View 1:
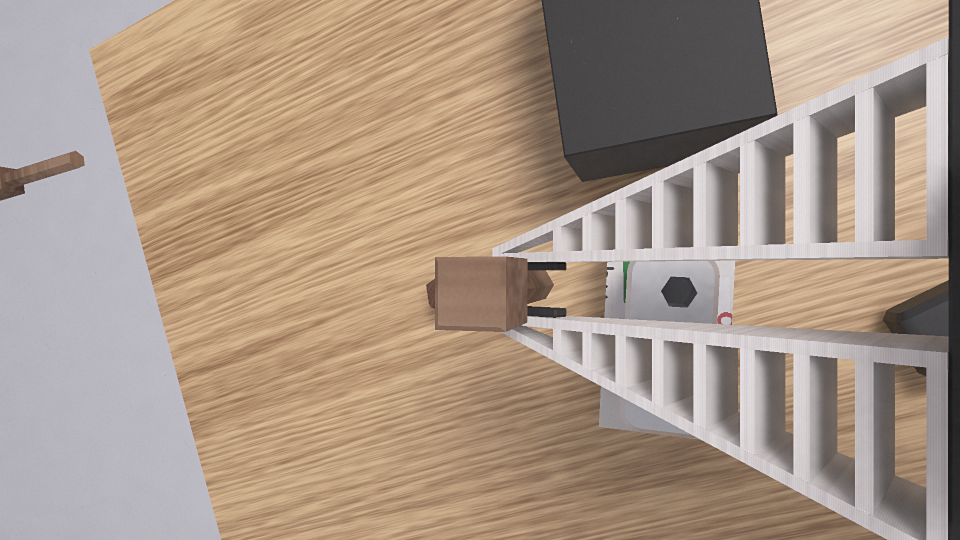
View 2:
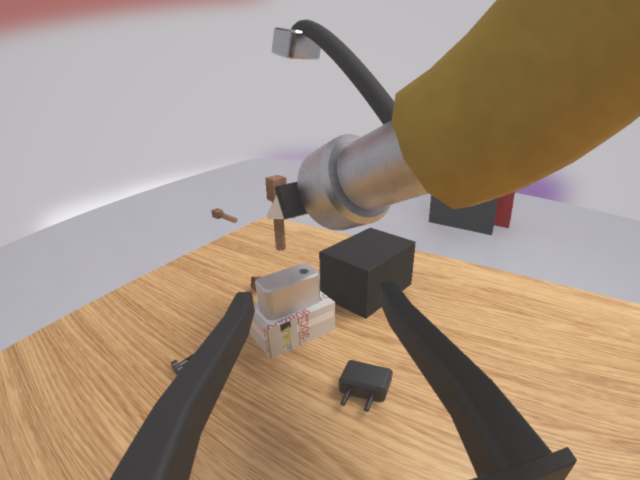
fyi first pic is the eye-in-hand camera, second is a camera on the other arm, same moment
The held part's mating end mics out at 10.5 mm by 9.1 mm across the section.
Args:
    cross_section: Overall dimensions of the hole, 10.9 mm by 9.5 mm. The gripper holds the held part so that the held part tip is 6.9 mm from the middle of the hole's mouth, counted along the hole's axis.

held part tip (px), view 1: [538, 284]
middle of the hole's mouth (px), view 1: [679, 292]
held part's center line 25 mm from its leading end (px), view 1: [521, 286]
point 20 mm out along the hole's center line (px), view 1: [683, 294]
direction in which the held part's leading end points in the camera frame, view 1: [0.28, 0.00, 0.96]
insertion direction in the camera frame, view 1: [0.28, 0.00, 0.96]
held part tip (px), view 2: [280, 248]
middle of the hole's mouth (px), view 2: [303, 271]
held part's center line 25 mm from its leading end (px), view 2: [279, 226]
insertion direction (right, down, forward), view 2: [0.03, 0.91, 0.41]
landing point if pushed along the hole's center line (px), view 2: [281, 254]
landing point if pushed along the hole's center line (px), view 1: [541, 284]

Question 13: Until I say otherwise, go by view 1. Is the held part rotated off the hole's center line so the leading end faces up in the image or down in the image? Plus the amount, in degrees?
0 deg

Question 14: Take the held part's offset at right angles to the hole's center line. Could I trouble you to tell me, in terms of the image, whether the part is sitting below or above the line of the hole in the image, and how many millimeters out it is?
Above, 2.2 mm

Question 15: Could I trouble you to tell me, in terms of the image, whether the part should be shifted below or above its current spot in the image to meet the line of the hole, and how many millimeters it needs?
Below, 2.2 mm

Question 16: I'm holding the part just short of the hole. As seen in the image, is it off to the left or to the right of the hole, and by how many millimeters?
To the left, 43.4 mm

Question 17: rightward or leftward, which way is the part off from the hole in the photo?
leftward

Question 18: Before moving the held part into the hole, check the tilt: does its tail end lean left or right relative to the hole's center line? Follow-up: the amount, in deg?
0 deg

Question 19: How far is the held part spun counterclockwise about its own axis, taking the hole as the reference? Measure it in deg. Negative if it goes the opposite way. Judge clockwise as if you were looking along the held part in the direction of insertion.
+3

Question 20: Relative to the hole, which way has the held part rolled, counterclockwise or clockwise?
counterclockwise
